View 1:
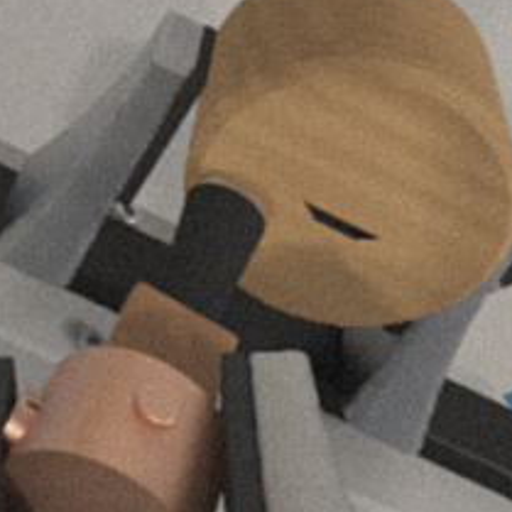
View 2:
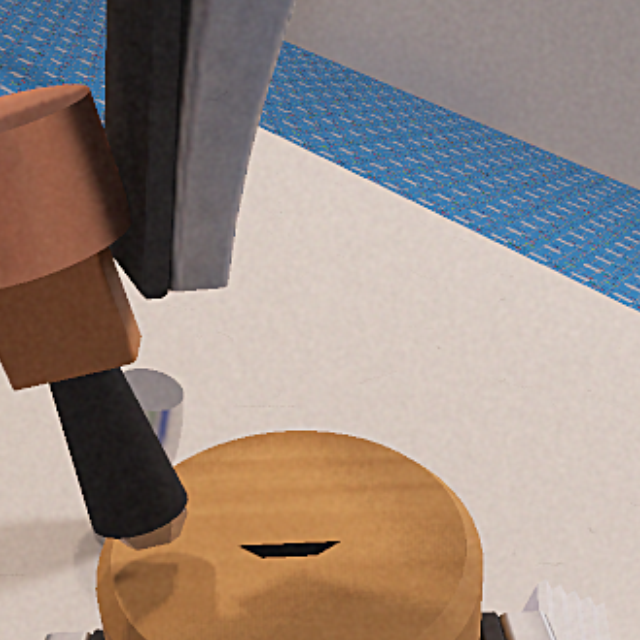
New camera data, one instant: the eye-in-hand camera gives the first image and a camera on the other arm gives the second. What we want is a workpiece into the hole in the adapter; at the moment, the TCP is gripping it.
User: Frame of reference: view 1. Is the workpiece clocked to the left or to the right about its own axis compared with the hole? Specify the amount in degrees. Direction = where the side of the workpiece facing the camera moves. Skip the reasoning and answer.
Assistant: Left, 4°

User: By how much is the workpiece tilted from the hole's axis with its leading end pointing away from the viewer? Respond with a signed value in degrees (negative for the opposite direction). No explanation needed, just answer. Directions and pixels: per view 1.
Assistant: 2

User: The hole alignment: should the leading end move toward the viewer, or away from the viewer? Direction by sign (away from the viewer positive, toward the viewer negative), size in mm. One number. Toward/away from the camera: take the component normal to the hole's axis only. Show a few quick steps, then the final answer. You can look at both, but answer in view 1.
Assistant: View 1: leading end at (235, 188), hole at (338, 225)
View 2: leading end at (154, 544), hole at (289, 550)
Let g be the gap along the axis, d the offset away from view 1's camera, and s the offset to the right in view 1
s ≈ -13.3 mm
In view 1 it looks -4.0 mm out along the axis: 0.65 g + 0.76 d + 0.06 s = -4.0
In view 2 it looks 1.8 mm out along the axis: 0.74 g - 0.62 d + 0.26 s = 1.8
Solving: g = 2.1 mm, d = -6.0 mm
Final answer: 6.0

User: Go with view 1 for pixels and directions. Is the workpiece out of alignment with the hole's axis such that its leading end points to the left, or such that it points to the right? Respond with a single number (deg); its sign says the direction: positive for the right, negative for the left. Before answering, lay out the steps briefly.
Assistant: Leading end at (235, 188)
30 mm back along its center line: (161, 367)
If it were straight, that would be at (211, 382)
The difference has a component of 50.7 px to the left
At about 9.97 px/mm, that's 50.7 / 9.97 = 5.1 mm
Its rear end leans asin(5.1 / 30) = 10° that way, so its leading end points to the right
Final answer: 10
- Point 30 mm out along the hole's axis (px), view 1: (341, 424)
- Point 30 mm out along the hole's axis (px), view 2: (270, 305)
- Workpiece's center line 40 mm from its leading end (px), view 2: (16, 210)
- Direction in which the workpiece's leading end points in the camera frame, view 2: [0.22, 0.87, 0.45]
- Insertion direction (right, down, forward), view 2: [0.05, 0.91, 0.41]
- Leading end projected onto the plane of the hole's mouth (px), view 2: (156, 558)
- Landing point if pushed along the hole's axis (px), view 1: (237, 178)
